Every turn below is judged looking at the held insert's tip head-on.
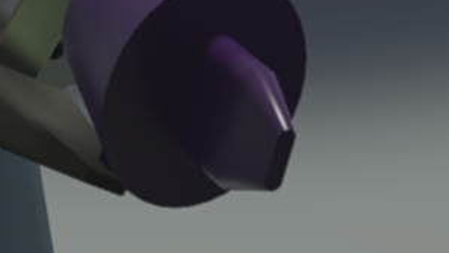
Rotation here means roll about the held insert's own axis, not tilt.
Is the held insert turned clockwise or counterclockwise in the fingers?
Counterclockwise
